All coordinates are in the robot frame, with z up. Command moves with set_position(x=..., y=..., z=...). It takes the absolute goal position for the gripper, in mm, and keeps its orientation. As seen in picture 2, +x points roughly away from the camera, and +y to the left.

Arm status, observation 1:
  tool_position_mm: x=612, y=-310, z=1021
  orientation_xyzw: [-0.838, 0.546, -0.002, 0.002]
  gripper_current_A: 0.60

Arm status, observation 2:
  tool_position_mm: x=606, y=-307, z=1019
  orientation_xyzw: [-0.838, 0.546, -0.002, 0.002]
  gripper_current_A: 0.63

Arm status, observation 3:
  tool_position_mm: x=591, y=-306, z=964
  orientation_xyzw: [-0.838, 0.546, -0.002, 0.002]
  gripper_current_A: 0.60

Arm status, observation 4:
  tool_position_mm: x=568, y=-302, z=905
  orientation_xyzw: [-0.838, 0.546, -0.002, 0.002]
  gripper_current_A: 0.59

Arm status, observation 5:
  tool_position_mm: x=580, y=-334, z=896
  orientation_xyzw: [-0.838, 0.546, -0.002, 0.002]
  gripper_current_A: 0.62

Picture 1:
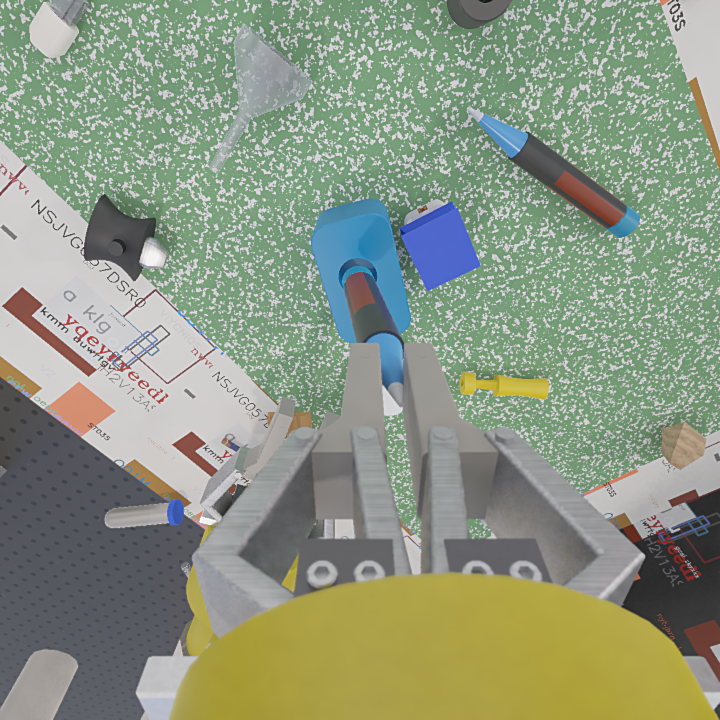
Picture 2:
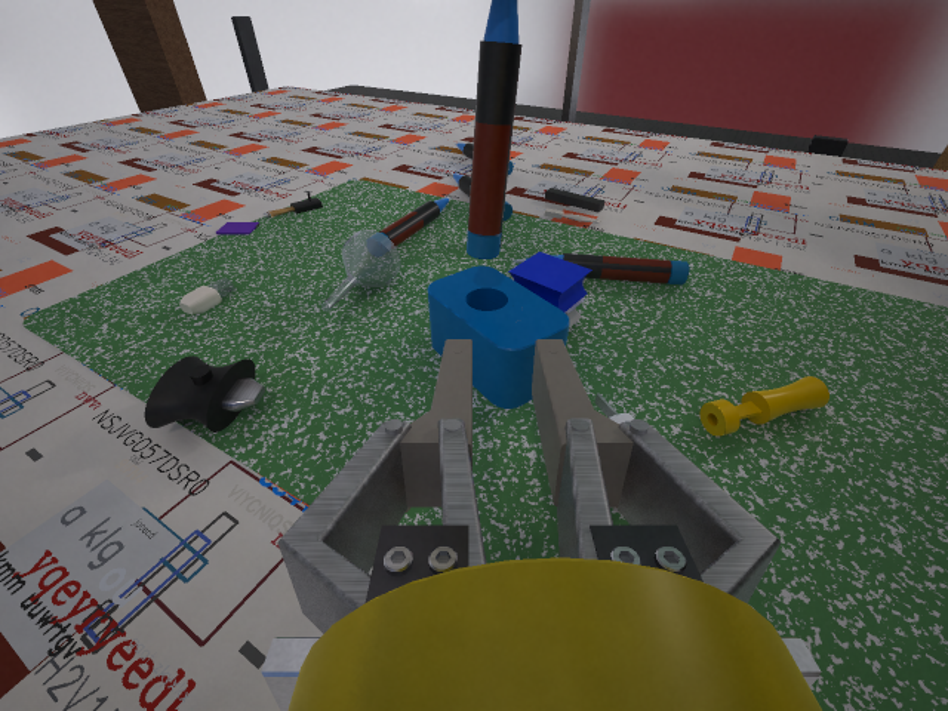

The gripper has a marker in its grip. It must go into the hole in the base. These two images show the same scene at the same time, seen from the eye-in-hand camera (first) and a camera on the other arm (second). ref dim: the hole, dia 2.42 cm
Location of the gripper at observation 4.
x=568, y=-302, z=905
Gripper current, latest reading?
0.62 A
